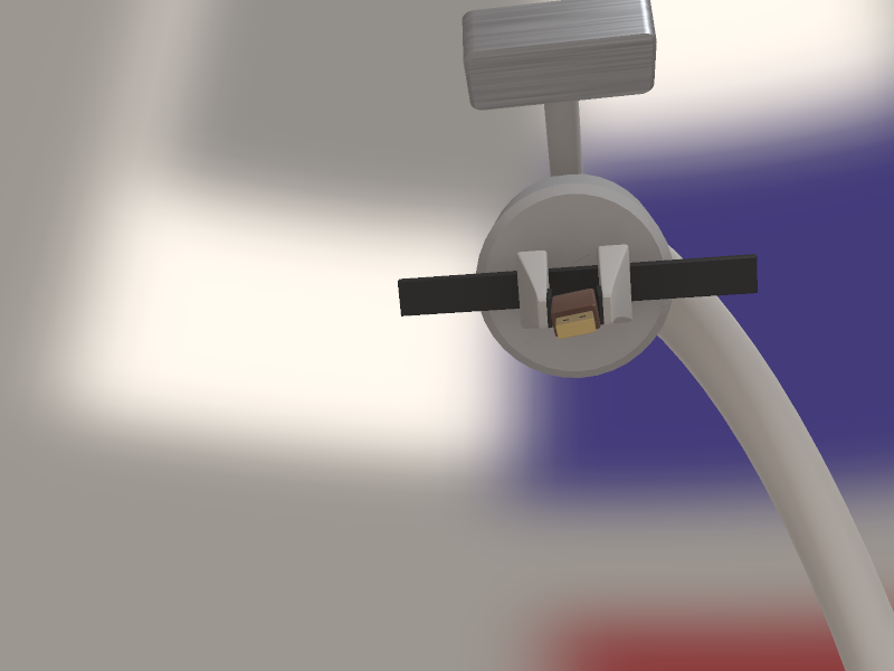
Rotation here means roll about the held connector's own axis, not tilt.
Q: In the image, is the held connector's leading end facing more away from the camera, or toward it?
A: toward
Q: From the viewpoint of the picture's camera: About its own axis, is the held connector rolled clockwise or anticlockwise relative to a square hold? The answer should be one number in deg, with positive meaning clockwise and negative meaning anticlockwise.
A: -8
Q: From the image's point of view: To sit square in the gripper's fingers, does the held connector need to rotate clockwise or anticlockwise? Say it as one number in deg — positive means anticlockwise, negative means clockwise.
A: -8
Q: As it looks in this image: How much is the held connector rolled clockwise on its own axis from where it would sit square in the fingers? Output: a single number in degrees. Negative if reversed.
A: -8
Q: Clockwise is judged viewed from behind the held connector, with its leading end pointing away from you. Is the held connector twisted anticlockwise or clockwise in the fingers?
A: clockwise
